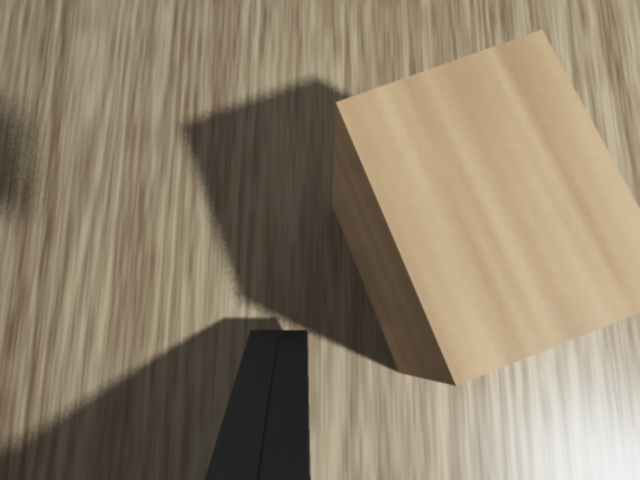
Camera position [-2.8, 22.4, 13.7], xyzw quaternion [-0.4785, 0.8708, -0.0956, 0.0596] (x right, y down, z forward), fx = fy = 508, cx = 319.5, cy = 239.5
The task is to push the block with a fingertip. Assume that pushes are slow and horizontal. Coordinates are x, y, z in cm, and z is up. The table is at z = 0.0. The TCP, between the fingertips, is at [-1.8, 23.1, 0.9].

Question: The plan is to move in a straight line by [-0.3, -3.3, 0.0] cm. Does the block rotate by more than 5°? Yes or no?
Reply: No

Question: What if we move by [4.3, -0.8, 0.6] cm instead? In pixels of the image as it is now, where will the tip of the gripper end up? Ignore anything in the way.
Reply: [215, 174]

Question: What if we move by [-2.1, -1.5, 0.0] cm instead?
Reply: [376, 376]

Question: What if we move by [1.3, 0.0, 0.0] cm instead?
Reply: [253, 293]
